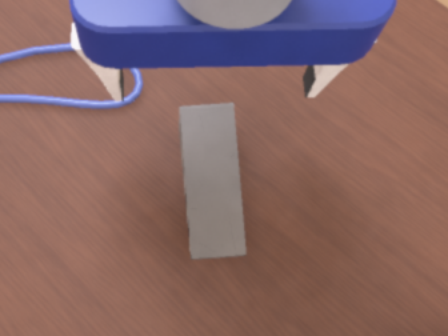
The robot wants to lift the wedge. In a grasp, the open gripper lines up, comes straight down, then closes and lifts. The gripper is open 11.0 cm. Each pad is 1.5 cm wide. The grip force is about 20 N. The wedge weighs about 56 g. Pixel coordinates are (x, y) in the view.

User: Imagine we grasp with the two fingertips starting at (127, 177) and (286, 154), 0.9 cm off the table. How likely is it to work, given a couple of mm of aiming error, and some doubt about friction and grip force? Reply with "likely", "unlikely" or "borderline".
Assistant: likely
